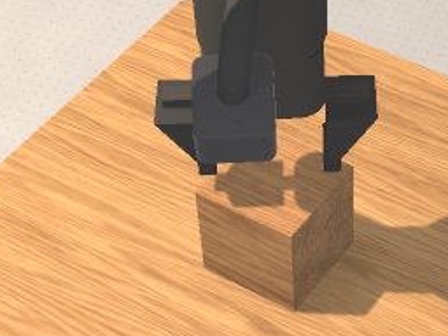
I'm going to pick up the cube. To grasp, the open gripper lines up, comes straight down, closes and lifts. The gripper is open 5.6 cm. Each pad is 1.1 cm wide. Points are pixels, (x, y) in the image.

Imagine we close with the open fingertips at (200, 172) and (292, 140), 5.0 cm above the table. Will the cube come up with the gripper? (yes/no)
no
